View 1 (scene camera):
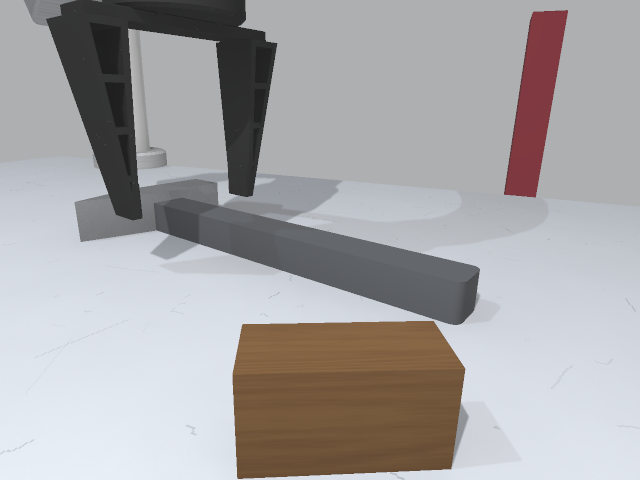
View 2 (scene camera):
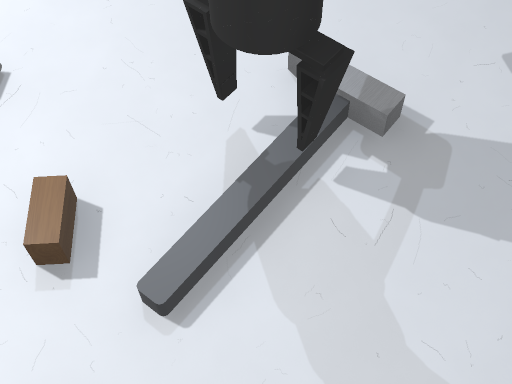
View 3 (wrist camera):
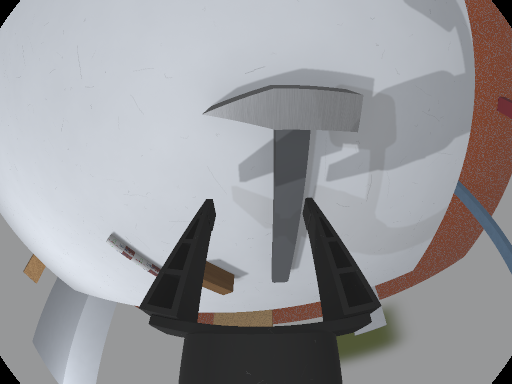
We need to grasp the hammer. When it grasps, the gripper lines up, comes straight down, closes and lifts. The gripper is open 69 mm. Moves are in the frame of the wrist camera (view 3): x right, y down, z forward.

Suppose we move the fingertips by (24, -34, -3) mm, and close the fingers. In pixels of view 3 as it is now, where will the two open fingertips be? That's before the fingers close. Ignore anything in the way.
(245, 162) and (333, 162)

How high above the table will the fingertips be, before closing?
11 mm

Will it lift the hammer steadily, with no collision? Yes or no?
Yes

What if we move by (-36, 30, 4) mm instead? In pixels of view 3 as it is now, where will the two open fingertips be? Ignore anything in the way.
(176, 241) and (257, 243)
